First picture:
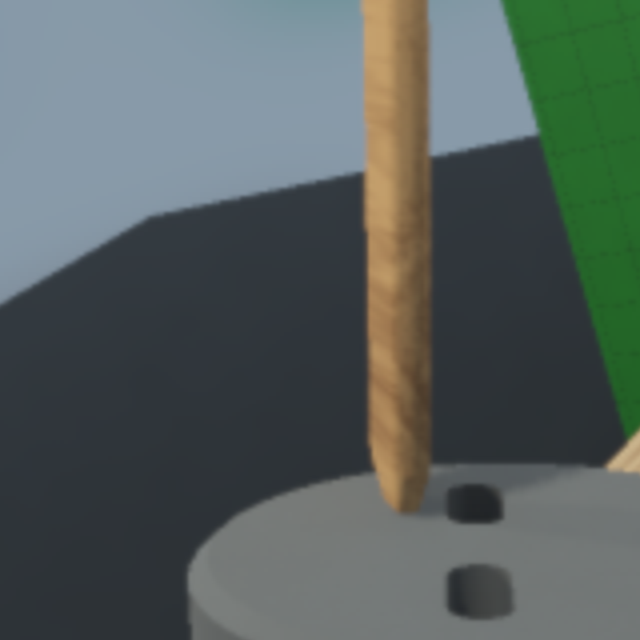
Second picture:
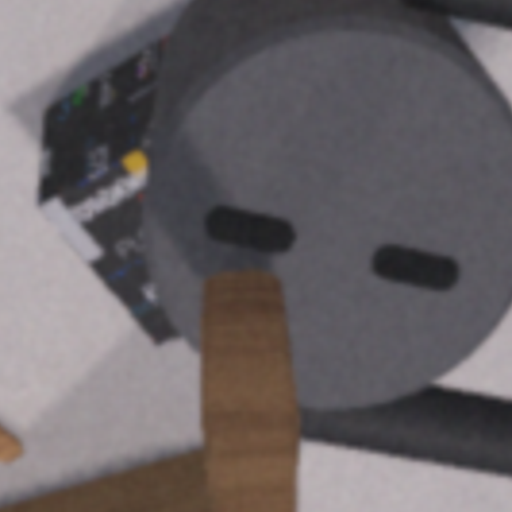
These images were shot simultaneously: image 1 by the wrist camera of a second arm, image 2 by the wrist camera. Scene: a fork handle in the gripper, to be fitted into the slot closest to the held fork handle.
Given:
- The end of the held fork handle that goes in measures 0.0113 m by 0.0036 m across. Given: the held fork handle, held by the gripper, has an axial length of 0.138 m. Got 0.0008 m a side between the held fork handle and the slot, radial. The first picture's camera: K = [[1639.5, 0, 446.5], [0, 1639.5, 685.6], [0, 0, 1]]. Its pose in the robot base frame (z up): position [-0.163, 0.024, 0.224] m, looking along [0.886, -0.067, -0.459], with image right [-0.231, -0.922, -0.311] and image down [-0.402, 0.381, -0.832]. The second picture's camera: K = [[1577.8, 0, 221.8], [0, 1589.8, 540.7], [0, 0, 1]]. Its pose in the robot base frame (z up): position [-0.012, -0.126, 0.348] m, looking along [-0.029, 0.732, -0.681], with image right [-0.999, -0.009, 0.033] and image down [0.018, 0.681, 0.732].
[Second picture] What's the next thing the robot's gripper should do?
Roll the fork handle 16° clockwise, as seen from its rear end. Shift the fork handle 2 mm right and 7 mm closer to the camera. Then guide it straight in.
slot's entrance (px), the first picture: (475, 503)
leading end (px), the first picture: (400, 503)
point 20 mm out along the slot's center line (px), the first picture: (476, 283)
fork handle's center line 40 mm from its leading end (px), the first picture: (395, 37)
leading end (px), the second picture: (241, 277)
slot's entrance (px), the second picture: (250, 230)
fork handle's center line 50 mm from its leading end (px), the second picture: (250, 423)
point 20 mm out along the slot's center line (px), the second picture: (253, 277)
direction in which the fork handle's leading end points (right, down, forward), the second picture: [-0.01, -0.47, 0.88]
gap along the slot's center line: 0 mm
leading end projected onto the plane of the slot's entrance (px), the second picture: (241, 277)
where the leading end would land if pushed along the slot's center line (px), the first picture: (400, 504)
